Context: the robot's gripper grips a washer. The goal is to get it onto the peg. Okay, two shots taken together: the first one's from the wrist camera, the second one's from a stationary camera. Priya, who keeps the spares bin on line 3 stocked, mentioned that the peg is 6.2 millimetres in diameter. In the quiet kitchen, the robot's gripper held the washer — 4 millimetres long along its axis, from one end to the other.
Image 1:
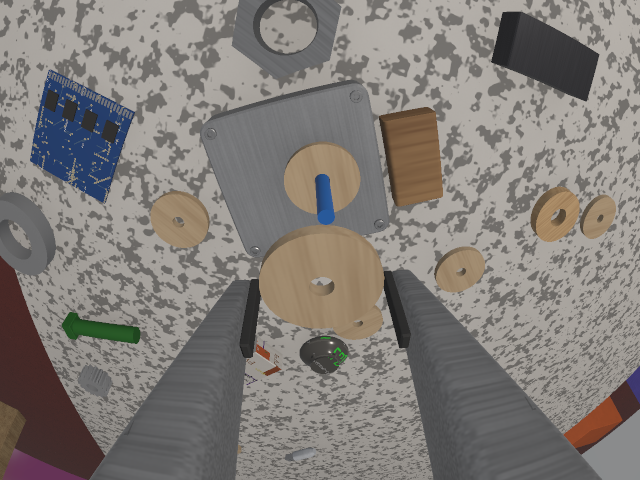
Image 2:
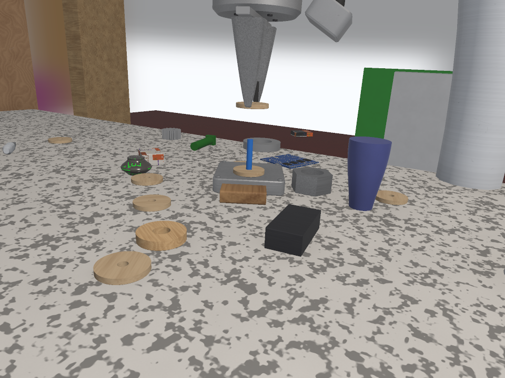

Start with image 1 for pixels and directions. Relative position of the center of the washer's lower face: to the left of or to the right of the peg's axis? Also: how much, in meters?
left, 0.0031 m
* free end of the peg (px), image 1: [326, 217]
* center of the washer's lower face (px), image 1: [321, 276]
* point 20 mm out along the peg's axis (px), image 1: [329, 249]
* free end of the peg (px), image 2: [250, 139]
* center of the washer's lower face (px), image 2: [252, 107]
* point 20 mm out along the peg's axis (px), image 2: [251, 120]
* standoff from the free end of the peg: 0.0326 m
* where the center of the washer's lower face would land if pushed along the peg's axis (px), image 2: [250, 138]
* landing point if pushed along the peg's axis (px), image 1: [317, 217]
